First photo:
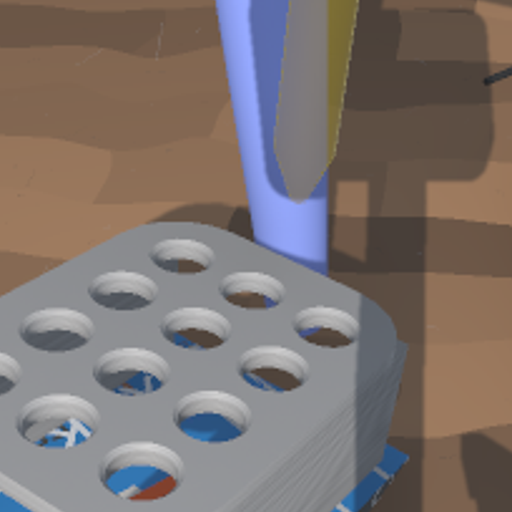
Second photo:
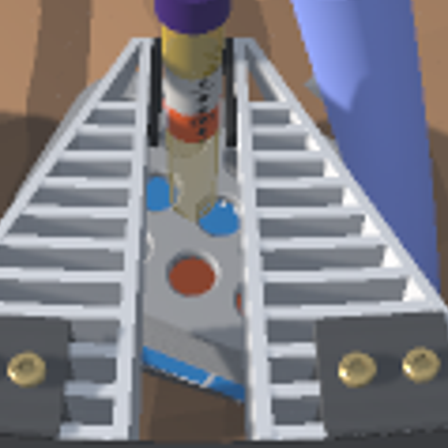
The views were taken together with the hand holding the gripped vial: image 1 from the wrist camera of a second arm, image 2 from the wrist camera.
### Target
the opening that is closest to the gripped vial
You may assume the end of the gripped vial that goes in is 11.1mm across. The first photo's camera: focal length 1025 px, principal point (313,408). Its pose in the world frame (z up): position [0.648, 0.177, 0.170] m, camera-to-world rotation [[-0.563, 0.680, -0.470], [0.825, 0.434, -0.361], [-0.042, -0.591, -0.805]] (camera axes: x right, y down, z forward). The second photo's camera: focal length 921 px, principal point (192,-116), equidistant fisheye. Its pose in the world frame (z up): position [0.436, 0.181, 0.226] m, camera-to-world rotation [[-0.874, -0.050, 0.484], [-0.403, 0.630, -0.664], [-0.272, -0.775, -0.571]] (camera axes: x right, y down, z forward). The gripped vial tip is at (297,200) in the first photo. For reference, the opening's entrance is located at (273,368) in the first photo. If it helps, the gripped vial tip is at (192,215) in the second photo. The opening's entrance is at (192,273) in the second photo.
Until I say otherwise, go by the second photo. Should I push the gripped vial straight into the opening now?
Yes. It's lined up and straight, so push it straight in.
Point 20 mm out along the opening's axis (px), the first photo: (284,286)
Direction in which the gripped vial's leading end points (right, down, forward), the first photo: [-0.13, 0.77, 0.63]
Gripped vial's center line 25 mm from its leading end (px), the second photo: (192,166)
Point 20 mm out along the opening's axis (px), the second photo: (192,244)
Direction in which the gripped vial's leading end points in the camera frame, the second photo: [0.00, 0.73, 0.69]
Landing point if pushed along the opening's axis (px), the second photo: (192,274)
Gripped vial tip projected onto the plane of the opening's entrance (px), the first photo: (275,368)
